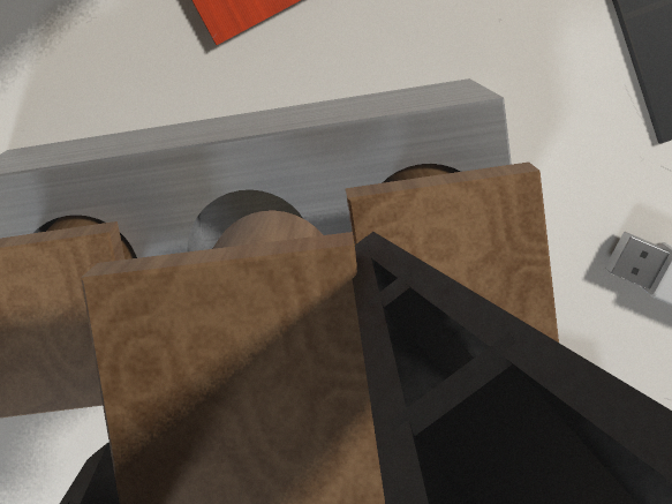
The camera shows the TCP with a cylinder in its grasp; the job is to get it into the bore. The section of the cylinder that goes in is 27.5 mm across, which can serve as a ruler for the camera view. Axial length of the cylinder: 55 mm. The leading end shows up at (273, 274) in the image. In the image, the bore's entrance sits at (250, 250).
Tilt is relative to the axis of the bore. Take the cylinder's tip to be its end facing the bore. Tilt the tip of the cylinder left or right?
Left
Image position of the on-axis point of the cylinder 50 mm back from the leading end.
(240, 380)
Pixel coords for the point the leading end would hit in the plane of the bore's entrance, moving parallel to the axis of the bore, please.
(275, 231)
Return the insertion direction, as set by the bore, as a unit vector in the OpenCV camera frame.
[0.06, -0.16, 0.99]
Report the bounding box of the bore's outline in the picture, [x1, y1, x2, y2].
[187, 189, 313, 310]
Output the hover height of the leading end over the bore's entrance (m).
0.0267 m
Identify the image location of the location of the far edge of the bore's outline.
(244, 309)
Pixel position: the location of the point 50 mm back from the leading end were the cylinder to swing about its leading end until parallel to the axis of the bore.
(264, 410)
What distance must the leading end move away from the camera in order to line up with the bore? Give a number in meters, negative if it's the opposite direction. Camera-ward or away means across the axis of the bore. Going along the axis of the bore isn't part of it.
0.0056
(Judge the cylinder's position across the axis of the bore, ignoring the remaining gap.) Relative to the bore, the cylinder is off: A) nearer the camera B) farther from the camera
A
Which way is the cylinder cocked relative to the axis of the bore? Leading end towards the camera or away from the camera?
away
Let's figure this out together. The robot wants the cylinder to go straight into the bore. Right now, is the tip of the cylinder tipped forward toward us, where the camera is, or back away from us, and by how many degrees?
Back away from us, 5 degrees.
